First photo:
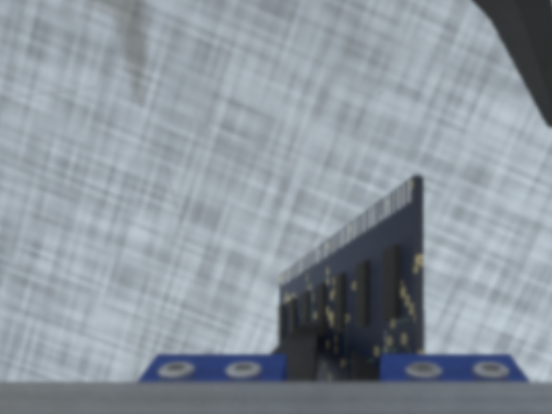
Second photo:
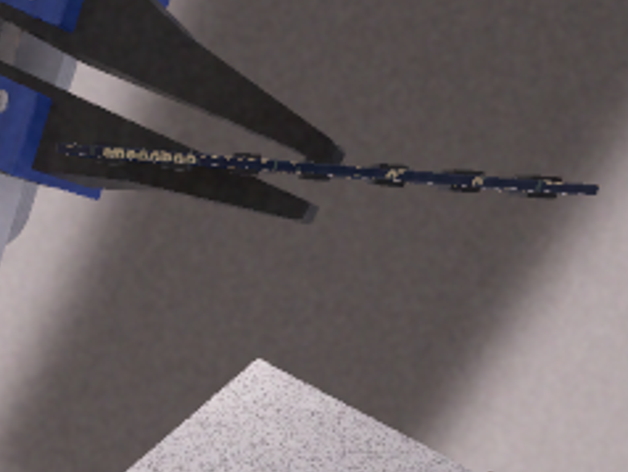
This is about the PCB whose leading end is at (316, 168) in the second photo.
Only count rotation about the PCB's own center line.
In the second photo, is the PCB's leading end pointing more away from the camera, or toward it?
toward
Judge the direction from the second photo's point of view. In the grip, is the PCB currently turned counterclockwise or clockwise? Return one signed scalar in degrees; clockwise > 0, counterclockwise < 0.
-17
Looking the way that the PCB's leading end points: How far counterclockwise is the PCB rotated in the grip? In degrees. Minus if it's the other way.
-17
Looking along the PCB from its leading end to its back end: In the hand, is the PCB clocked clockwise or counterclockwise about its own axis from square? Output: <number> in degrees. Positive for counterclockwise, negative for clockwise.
17
